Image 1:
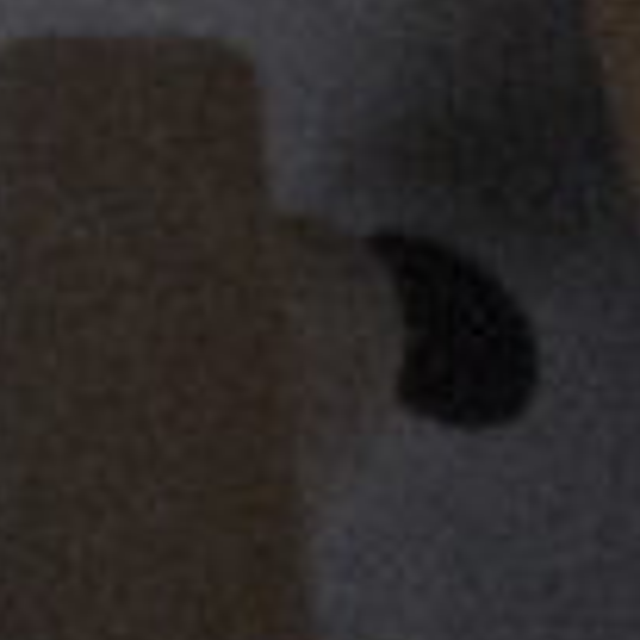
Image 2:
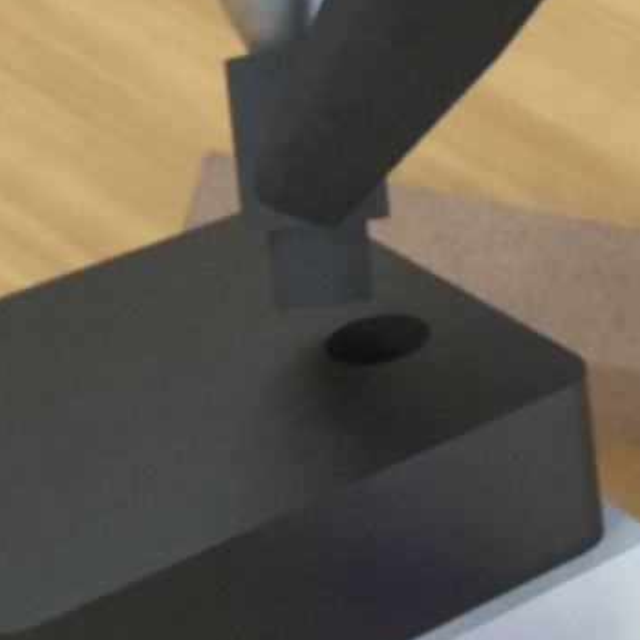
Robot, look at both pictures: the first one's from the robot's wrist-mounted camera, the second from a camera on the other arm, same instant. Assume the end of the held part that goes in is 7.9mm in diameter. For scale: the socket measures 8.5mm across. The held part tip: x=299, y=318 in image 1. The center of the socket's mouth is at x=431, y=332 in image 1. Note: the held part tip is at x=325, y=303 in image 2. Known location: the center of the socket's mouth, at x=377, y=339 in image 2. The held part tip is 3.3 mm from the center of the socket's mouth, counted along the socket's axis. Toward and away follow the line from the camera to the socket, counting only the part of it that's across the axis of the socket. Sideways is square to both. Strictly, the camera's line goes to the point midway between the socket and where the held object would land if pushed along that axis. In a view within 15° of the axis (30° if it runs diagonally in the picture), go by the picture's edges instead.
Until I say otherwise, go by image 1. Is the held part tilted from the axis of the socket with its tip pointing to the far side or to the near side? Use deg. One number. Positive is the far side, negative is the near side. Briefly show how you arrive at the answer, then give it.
If it were straight, the held part would be seen about 50° from end-on
It's seen about 29° from end-on
Its tail end leans 50 - 29 = 21° to the near side, so its tip points to the far side
Answer: 21
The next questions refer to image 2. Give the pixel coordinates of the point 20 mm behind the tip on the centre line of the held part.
x=297, y=45
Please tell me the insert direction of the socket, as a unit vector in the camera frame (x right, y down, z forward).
[0.16, 0.87, 0.47]
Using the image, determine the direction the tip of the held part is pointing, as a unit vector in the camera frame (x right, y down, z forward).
[0.10, 0.99, 0.13]
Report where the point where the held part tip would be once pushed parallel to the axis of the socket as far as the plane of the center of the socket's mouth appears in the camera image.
x=332, y=339
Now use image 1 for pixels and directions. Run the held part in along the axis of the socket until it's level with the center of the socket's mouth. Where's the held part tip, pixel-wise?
x=347, y=262
